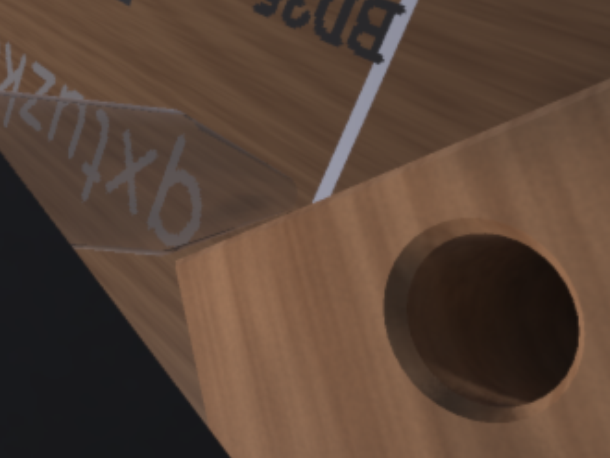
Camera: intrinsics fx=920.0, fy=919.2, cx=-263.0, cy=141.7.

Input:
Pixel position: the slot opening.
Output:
(473, 318)
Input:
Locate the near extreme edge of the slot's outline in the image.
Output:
(566, 329)
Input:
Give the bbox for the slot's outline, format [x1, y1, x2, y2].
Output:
[395, 232, 566, 407]
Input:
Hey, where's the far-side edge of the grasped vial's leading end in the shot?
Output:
(271, 194)
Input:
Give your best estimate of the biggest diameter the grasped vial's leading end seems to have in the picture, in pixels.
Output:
36 px
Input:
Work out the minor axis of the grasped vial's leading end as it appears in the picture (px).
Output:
25 px
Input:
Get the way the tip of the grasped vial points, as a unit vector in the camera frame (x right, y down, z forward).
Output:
[0.99, 0.10, 0.11]
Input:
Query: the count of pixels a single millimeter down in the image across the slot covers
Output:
9.2
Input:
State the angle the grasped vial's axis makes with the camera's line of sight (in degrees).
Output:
52.7 degrees
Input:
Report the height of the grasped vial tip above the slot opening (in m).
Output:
0.010 m
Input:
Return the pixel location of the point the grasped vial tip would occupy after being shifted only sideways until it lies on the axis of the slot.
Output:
(396, 315)
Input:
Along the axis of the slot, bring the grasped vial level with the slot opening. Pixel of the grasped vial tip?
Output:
(352, 198)
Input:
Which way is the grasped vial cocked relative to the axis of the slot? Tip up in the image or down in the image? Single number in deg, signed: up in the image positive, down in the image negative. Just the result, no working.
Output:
-2.1
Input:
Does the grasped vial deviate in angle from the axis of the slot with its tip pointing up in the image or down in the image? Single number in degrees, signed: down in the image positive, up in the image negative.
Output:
2.1
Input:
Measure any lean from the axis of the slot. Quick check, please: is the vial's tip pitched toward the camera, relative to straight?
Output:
Yes
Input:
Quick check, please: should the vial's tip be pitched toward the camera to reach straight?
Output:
No
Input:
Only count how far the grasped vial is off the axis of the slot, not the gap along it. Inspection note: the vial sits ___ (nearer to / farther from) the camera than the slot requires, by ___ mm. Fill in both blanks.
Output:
Farther from, 15 mm
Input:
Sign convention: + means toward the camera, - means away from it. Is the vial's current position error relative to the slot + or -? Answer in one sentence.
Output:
The error is -.
